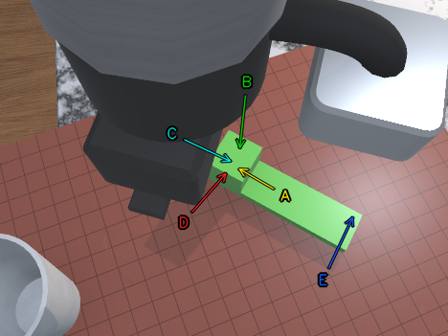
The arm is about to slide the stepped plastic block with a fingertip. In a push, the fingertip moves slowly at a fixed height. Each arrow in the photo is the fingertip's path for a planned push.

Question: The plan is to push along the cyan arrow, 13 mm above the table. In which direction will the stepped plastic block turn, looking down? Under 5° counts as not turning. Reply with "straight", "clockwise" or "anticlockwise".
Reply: straight
